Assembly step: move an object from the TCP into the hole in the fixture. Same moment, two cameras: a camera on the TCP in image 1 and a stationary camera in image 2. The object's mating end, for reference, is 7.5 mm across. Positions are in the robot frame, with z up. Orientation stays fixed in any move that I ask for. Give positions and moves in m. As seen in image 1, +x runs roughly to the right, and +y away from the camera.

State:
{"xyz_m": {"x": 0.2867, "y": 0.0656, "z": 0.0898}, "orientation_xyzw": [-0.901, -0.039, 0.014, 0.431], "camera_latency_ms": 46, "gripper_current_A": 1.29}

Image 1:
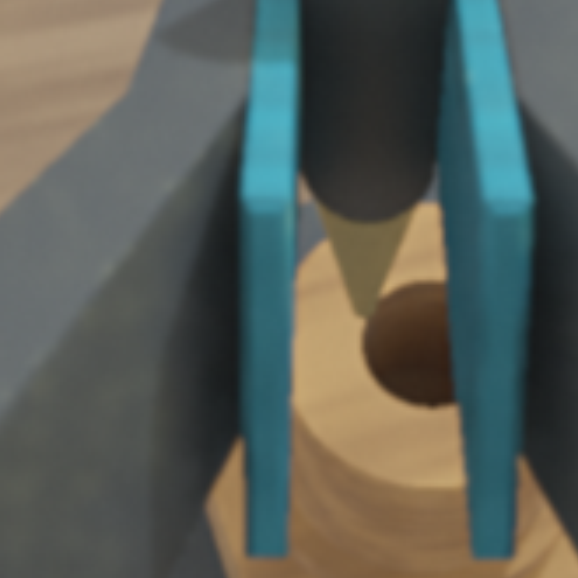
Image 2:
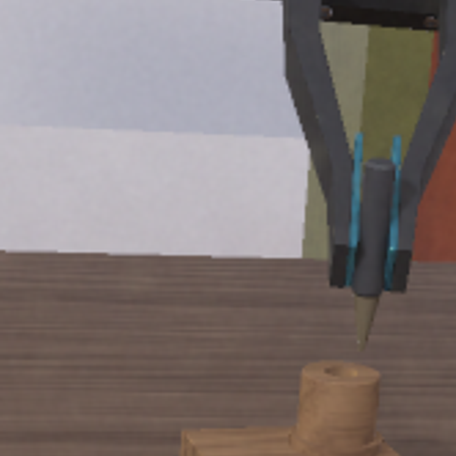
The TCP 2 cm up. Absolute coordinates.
{"x": 0.2867, "y": 0.0656, "z": 0.1098}
